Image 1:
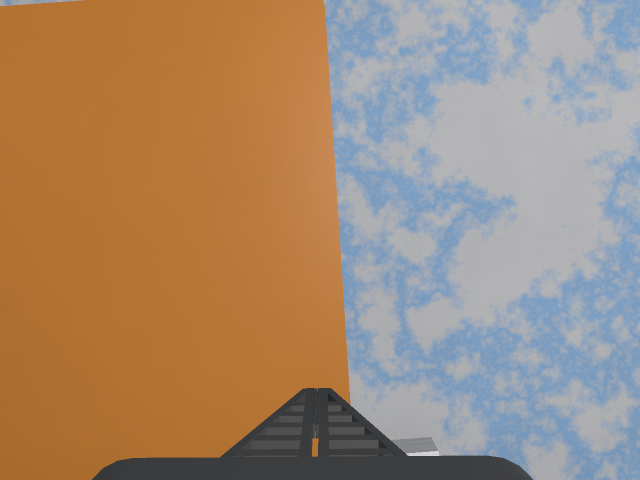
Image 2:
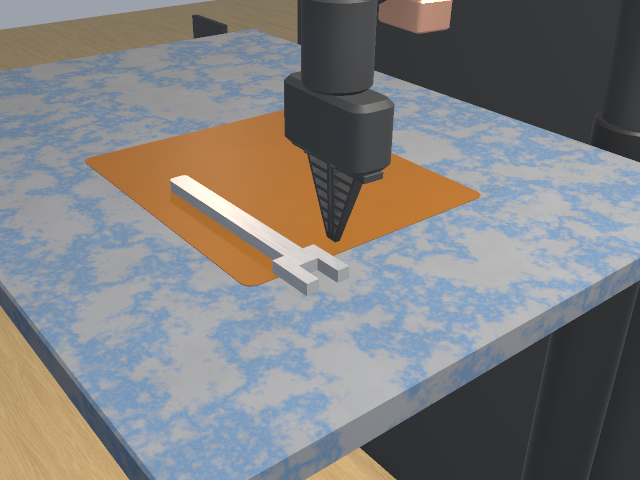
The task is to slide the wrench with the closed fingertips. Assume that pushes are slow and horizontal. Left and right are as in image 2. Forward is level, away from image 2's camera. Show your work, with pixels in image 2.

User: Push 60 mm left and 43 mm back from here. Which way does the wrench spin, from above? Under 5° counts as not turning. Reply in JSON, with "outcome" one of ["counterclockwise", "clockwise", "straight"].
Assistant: Center of mass: (250, 230)
Path: (333, 238) to (255, 265)
Looking along the push, its line passes 50 mm left of the center of mass.
Pushing on the left turns it clockwise.
Answer: {"outcome": "clockwise"}
